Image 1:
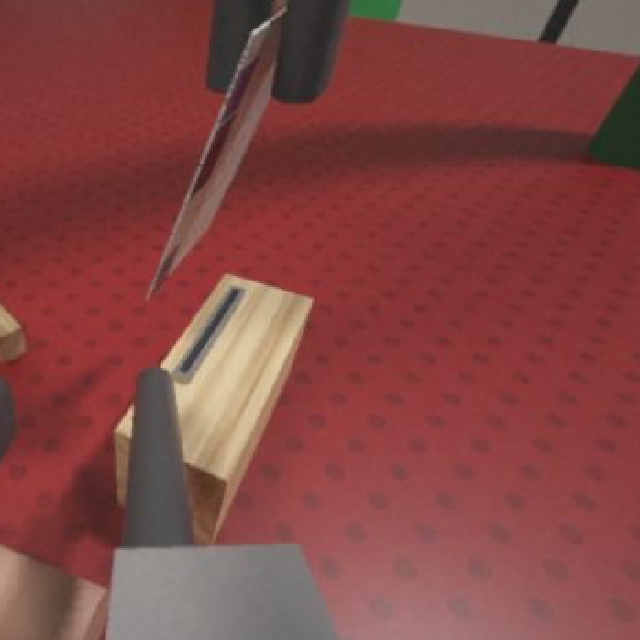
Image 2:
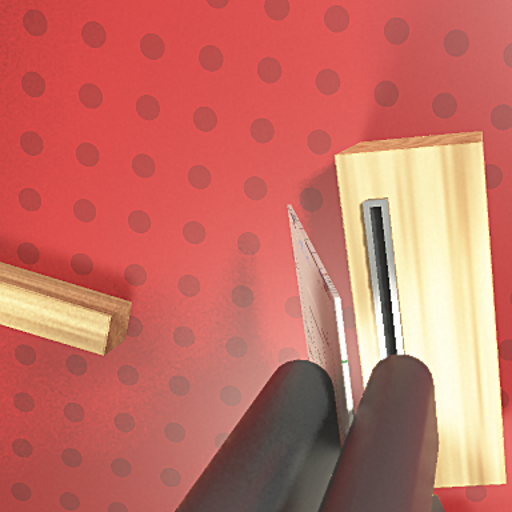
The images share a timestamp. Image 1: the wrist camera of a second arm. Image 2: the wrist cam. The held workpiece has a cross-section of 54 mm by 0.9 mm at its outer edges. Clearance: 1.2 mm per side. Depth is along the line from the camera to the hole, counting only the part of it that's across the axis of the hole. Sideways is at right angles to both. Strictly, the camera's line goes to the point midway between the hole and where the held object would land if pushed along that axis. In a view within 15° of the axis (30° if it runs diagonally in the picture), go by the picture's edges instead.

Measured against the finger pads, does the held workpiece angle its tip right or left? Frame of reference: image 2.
Left
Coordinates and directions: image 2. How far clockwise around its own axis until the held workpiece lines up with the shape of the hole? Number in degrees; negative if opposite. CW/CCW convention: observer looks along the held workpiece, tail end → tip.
-1
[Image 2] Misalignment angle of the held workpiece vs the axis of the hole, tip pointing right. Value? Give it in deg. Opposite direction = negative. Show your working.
Tip at (303, 309)
50 mm back along its center line: (328, 378)
If it were straight, that would be at (250, 376)
The difference has a component of 67.6 px right
At about 5.04 px/mm, that's 67.6 / 5.04 = 13.4 mm
Its tail end leans asin(13.4 / 50) = 16° that way, so its tip points left
Final answer: -16
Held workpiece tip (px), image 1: (180, 259)
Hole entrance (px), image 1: (212, 326)
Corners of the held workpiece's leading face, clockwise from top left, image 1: (206, 226), (208, 227), (149, 298), (147, 297)
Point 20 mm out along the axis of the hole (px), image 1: (218, 285)
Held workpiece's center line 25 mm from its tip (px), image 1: (203, 207)
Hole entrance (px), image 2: (386, 306)
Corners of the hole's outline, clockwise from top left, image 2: (369, 207), (381, 206), (402, 398), (391, 399)
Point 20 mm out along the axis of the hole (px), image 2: (377, 326)
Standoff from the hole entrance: 21.5 mm
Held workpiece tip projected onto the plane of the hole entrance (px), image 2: (319, 289)
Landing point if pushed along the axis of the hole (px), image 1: (176, 304)
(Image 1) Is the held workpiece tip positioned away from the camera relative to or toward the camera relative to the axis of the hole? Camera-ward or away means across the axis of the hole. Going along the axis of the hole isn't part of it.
Away
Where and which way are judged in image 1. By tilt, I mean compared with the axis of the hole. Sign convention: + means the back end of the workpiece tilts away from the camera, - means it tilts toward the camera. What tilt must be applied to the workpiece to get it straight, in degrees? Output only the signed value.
+9
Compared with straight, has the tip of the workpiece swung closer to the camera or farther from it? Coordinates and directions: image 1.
farther
